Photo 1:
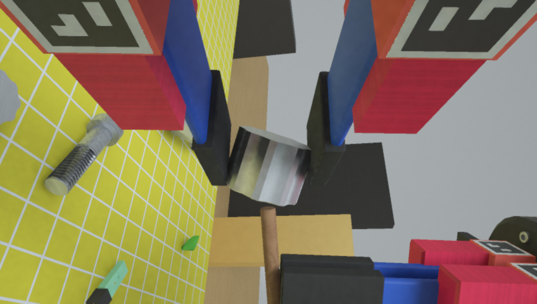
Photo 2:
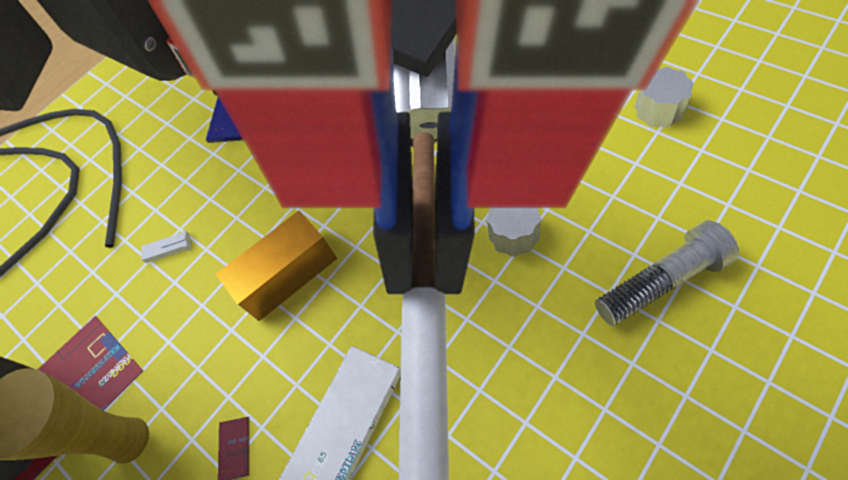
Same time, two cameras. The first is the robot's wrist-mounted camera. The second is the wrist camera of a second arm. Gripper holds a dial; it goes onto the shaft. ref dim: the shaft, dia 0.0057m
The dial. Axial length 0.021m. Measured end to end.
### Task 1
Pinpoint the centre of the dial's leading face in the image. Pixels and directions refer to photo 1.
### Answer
(259, 190)

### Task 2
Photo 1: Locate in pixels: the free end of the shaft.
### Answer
(267, 208)

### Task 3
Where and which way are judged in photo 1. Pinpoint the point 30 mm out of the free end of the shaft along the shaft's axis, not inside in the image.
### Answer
(261, 127)

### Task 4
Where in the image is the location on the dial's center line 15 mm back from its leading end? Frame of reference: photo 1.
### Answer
(272, 152)

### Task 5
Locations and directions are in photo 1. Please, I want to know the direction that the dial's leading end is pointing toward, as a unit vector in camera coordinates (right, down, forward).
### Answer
[-0.31, 0.94, 0.14]

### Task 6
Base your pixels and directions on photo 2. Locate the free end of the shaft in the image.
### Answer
(423, 137)

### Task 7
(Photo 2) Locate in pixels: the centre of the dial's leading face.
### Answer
(429, 125)

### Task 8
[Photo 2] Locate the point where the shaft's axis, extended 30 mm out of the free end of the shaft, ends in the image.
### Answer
(423, 60)

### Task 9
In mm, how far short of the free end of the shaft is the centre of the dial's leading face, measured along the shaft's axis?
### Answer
6.6 mm

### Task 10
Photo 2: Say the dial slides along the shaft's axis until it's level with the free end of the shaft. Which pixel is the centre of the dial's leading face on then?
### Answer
(429, 143)

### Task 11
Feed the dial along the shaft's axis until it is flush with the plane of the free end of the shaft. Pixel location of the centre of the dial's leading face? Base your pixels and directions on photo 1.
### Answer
(261, 207)

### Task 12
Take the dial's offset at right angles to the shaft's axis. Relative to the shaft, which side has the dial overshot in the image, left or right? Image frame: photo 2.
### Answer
Right

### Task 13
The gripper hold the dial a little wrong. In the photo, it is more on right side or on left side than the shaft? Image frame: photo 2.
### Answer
Right side

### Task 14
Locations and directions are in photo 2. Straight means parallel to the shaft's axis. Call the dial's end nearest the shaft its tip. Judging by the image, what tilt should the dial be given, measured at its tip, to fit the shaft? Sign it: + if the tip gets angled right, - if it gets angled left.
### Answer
-2°

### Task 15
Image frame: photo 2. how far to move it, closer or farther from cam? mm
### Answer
closer, 2.5 mm

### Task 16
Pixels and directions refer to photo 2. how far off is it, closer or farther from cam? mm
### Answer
farther, 2.5 mm

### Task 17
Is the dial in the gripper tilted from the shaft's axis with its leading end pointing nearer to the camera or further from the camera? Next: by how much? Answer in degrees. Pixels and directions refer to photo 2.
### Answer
22° further

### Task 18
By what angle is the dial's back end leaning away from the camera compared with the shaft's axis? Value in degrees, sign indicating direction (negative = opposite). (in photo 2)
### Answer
-22
